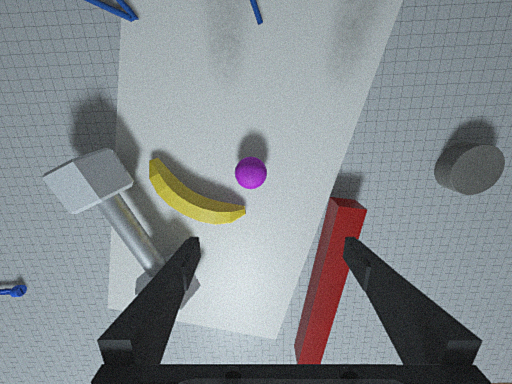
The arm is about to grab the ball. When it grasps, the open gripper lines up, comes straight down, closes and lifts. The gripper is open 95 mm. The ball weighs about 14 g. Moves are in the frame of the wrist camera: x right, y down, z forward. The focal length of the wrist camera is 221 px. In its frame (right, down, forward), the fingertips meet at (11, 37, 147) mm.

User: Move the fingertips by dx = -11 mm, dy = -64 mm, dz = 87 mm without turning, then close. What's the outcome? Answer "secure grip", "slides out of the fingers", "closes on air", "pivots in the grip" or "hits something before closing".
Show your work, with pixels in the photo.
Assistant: Open fingertips: (210, 165) and (300, 165)
Their height above the table: 20 mm
Way in: clear.
The fingers overlap it by 15 mm from their tips.
Width at the pads: 33 mm
Once gripped, the pads press on it about 15° from head-on.
Weight: about 14 g
Center of mass: (250, 173), 8 mm horizontally from the middle of where it's gripped
The pads can hold that.
Answer: secure grip

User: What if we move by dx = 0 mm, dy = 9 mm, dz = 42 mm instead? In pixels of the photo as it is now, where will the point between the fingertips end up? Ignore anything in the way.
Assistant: (268, 245)

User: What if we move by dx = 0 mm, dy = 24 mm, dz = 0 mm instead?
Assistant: (271, 283)

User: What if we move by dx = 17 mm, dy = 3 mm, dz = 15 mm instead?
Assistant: (293, 245)

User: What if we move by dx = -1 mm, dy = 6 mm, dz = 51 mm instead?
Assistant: (266, 239)

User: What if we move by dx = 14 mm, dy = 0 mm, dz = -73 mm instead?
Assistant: (329, 302)

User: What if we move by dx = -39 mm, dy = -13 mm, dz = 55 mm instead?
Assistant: (224, 218)

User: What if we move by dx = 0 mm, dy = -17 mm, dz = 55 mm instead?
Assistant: (267, 213)

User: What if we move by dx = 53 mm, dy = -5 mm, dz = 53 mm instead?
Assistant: (326, 226)
